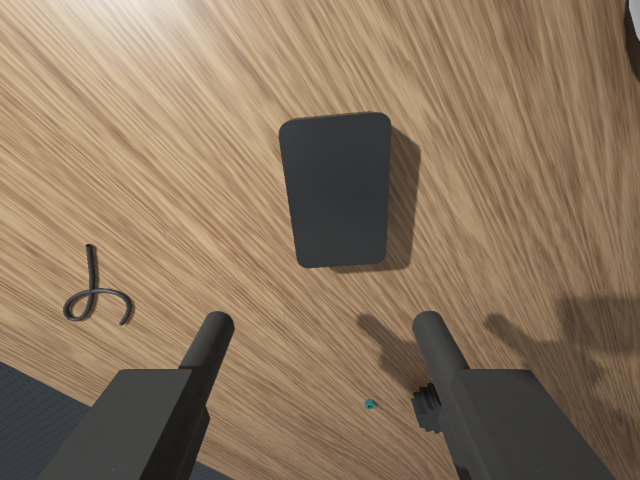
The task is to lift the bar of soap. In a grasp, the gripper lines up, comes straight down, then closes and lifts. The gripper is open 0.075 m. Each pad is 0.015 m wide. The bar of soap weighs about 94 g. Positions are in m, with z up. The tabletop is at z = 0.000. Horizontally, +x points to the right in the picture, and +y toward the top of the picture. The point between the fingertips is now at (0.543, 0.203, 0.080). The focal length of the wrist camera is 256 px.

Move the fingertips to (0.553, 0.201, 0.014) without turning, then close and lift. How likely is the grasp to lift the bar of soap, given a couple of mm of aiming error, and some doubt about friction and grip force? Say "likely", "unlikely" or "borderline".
likely

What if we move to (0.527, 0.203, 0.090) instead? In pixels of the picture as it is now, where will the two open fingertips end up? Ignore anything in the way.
(187, 340) and (379, 340)

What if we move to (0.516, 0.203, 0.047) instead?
(202, 275) and (341, 274)

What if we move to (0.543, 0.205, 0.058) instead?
(247, 286) and (398, 286)

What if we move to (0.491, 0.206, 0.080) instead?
(111, 317) and (288, 317)

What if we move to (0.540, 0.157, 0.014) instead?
(267, 301) and (369, 301)

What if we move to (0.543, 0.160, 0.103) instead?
(234, 438) and (411, 438)

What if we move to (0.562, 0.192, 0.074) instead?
(282, 330) and (443, 330)

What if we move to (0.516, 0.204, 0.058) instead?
(194, 286) and (343, 286)
